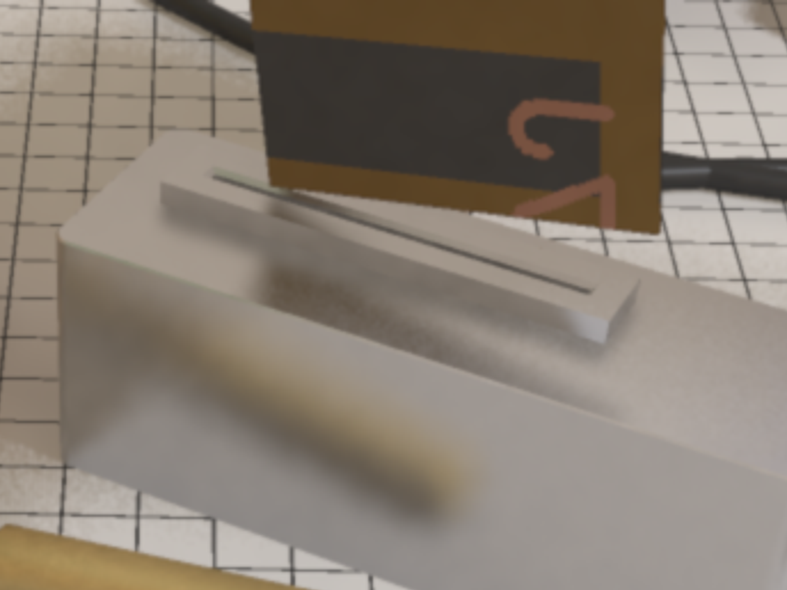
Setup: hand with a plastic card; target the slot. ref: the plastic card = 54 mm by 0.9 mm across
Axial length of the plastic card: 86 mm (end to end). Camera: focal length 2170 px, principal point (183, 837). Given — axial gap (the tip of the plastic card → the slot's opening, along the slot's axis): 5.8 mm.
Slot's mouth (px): (395, 228)
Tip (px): (457, 209)
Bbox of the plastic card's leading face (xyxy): [278, 185, 650, 235]
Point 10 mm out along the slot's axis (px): (402, 159)
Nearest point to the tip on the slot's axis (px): (399, 189)
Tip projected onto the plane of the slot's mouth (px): (451, 249)
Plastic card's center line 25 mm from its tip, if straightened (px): (482, 23)

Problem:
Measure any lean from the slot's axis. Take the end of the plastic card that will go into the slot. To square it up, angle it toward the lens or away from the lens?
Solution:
Away from the lens

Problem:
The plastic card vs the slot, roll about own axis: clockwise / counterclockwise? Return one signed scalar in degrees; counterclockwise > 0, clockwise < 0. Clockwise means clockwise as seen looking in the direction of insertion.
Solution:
0.0

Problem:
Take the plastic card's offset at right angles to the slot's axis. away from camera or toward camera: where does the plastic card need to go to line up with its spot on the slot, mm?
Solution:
away from camera, 3.6 mm

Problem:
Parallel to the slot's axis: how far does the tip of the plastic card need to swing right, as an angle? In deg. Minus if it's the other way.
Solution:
-9.5

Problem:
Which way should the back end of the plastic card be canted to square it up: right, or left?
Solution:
It should be canted right.
